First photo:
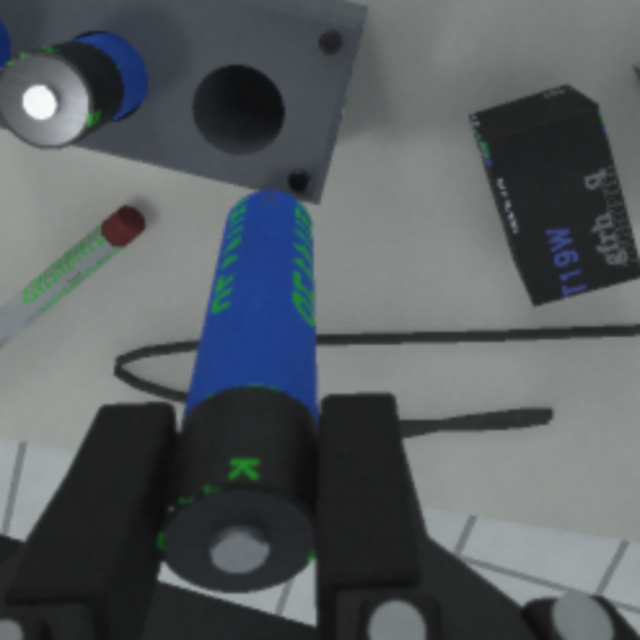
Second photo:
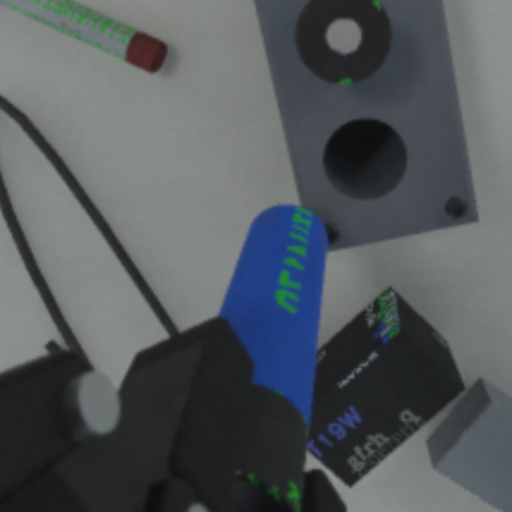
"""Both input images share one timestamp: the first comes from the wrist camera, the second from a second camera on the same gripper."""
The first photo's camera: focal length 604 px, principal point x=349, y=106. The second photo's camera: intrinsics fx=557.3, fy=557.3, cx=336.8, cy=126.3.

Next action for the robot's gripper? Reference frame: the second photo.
Tilt the grasped battery's back end 4 degrees right and 10 degrees toward the camera, pivoting on its leading end. Move the grasped battery 18.6 mm right and 16.2 mm toward the camera. Then push it straight in.
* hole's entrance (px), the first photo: x=238, y=110
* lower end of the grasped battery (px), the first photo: x=269, y=227
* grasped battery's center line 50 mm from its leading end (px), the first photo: x=250, y=428
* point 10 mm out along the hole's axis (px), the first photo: x=226, y=122
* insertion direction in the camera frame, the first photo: [0.05, -0.23, 0.97]
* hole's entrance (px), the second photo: x=365, y=159
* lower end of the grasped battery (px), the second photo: x=288, y=238
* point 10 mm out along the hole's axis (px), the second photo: x=368, y=170
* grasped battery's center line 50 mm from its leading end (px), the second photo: x=246, y=421
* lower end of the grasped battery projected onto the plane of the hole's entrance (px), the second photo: x=289, y=227
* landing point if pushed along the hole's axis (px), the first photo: x=275, y=213
